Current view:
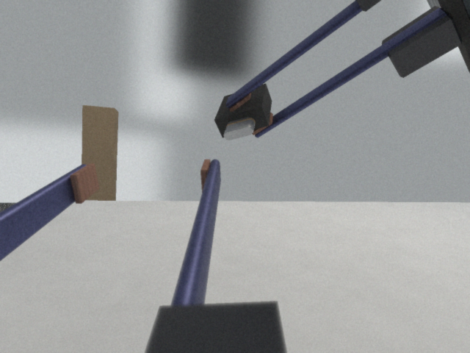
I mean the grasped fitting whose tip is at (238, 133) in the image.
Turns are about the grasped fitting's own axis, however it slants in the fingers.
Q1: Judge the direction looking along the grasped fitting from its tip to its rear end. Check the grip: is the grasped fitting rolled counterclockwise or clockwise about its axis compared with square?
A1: Clockwise
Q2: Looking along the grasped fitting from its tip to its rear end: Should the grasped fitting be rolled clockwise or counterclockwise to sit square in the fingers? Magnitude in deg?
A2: 20° counterclockwise
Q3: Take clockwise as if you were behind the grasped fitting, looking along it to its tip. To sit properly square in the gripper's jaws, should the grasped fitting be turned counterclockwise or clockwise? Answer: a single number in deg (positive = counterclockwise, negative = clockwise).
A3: -20
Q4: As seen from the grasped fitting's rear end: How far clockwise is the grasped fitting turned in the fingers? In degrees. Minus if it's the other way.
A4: -20
